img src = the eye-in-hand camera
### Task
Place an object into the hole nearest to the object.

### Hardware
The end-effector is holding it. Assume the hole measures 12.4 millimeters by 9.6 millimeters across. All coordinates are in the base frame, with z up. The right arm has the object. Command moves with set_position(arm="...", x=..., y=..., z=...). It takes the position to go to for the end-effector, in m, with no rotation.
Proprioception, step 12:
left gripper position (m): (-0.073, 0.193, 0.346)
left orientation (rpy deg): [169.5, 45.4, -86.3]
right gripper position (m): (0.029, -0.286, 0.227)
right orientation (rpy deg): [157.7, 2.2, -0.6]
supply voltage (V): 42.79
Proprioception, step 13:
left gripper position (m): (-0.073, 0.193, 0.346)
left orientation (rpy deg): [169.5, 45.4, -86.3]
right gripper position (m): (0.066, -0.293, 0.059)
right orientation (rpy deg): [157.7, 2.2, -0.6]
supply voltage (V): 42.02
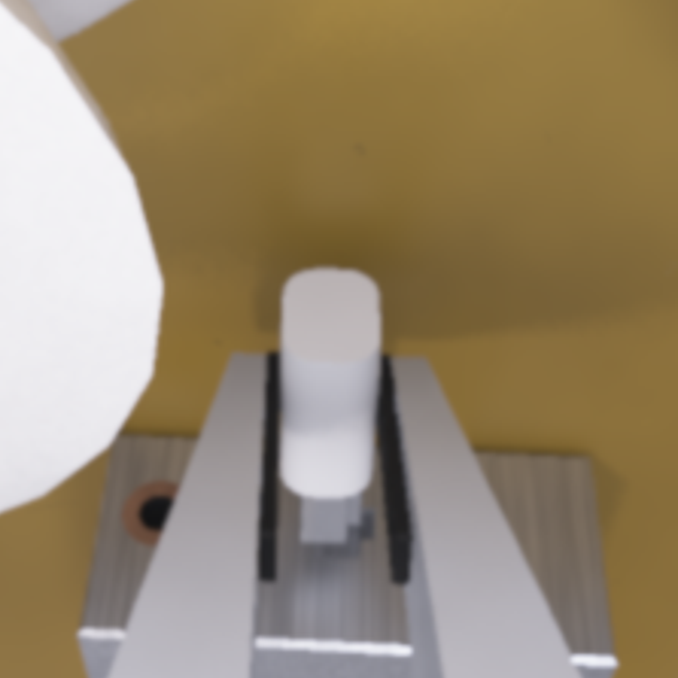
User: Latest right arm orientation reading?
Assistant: [157.7, 2.2, -0.6]
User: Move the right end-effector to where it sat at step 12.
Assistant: set_position(arm="right", x=0.029, y=-0.286, z=0.227)
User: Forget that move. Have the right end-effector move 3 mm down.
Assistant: set_position(arm="right", x=0.066, y=-0.293, z=0.056)
